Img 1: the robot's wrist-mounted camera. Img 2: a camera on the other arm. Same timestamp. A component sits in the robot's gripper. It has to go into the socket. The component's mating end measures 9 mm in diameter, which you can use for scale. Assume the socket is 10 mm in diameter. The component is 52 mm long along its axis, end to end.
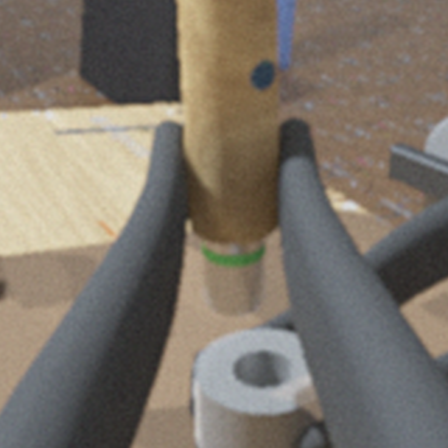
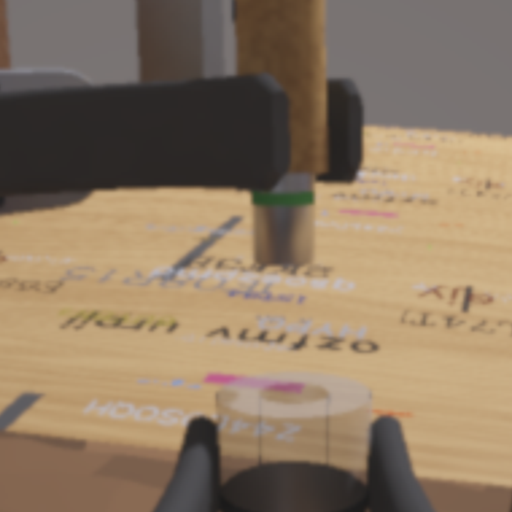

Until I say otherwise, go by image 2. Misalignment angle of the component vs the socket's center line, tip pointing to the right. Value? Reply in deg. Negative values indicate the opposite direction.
0
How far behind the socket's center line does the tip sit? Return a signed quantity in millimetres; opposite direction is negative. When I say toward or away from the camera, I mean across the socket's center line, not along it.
7.1
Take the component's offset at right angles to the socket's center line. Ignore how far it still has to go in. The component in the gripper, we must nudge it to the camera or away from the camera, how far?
To the camera, 7.1 mm.
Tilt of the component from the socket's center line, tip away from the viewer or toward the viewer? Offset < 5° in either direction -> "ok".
ok
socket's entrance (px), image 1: (263, 368)
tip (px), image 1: (234, 299)
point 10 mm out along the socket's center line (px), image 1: (264, 318)
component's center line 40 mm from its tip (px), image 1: (229, 35)
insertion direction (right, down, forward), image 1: [0.05, 0.92, 0.38]
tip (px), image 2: (283, 262)
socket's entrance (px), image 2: (293, 393)
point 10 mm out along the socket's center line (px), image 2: (293, 323)
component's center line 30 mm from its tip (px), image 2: (280, 52)
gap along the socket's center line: 17.4 mm
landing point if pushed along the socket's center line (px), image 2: (285, 379)
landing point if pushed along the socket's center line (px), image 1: (234, 391)
